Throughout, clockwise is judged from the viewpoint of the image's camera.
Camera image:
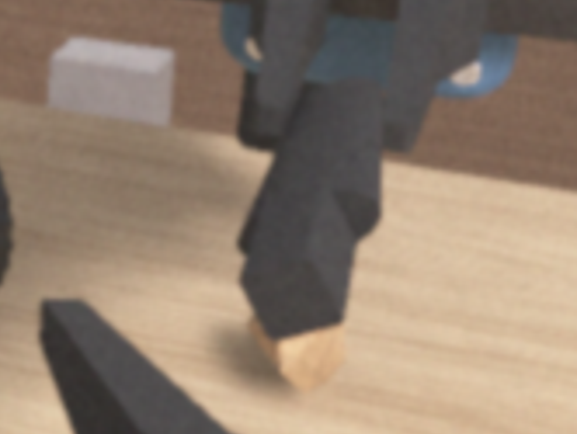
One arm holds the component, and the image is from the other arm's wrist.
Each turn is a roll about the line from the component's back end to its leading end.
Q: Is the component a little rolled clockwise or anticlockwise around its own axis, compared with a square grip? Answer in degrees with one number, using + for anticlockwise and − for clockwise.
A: 29.7
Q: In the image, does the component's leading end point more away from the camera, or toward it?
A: toward
